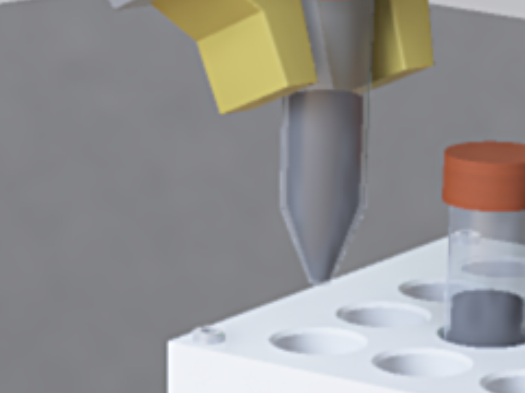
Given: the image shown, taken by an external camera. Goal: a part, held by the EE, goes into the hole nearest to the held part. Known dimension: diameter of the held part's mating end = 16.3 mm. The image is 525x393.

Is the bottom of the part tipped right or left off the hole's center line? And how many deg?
0°
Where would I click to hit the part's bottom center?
(320, 282)
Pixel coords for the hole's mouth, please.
(318, 340)
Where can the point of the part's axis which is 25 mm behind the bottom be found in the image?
(324, 152)
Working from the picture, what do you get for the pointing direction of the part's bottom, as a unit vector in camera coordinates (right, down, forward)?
[0.00, 0.91, 0.42]
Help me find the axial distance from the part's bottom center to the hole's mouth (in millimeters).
11.4 mm
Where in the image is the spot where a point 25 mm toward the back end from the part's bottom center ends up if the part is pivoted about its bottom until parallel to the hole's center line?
(324, 152)
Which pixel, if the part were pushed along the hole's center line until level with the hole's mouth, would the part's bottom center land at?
(318, 341)
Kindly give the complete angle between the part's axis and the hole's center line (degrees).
0°
